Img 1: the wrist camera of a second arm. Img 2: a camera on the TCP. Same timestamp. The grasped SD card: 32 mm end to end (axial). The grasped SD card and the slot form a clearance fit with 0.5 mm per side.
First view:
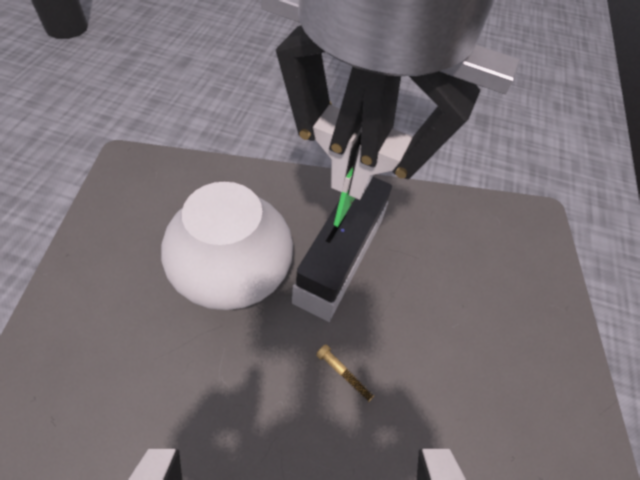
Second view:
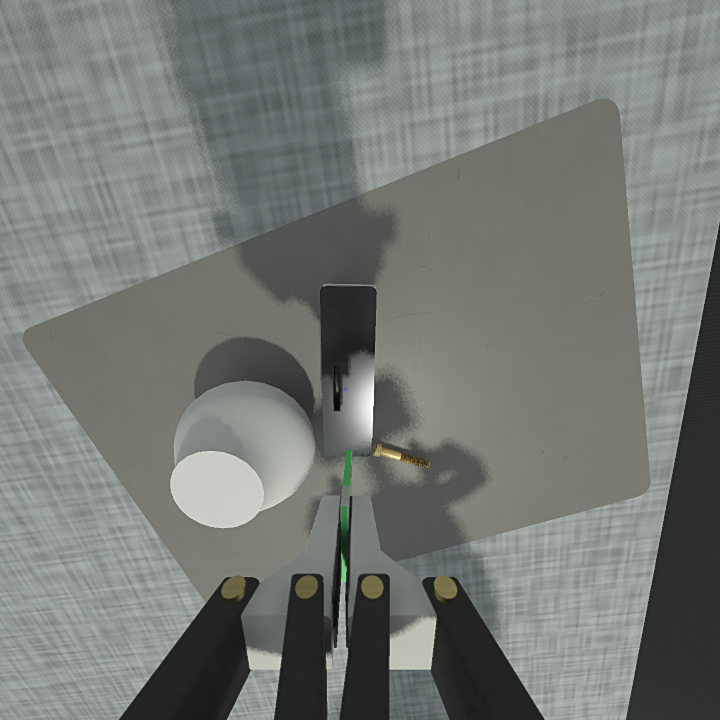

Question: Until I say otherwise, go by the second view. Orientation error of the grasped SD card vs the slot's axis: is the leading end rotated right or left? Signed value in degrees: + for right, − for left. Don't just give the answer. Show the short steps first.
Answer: Leading end at (349, 478)
30 mm back along its center line: (345, 539)
If it were straight, that would be at (345, 549)
The difference has a component of 1.8 px left
At about 3.51 px/mm, that's 1.8 / 3.51 = 0.5 mm
Its tail end leans asin(0.5 / 30) = 1° that way, so its leading end points right
So: +1
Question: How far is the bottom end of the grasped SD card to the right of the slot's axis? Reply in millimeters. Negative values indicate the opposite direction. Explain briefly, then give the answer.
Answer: Leading end at (349, 478), slot at (336, 389)
Gap along the axis ≈ 44.3 mm
Pushed straight in, it lands at (352, 422)
Its miss has a component of 19.6 px right
Scale that way ≈ 1.88 px/mm
Offset = 19.6 / 1.88 = 10.4 mm
So: +10.4
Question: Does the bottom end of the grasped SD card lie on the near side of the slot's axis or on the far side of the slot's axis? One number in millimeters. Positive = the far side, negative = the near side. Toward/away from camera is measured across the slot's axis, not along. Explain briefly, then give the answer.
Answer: The second view: leading end at (349, 478), slot at (336, 389)
The first view: leading end at (344, 211), slot at (336, 227)
Let g be the gap along the axis, d the offset away from the second view's camera, and s the offset to the right in the second view
s ≈ 10.4 mm
In the second view it looks 32.7 mm out along the axis: 0.38 g + 0.92 d - 0.09 s = 32.7
In the first view it looks 9.2 mm out along the axis: 0.59 g - 0.75 d - 0.31 s = 9.2
Solving: g = 44.3 mm, d = 18.3 mm
So: +18.3
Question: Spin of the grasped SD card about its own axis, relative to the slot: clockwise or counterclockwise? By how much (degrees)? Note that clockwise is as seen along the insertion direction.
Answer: 1° counterclockwise
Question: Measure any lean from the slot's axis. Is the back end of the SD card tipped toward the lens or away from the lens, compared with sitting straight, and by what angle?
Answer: Toward the lens, 7°
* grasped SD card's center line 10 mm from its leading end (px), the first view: (348, 197)
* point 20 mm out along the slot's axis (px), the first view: (339, 208)
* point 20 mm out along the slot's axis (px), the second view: (333, 405)
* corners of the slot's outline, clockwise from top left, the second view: (333, 366), (339, 366), (339, 411), (333, 410)
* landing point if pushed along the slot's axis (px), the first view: (335, 255)
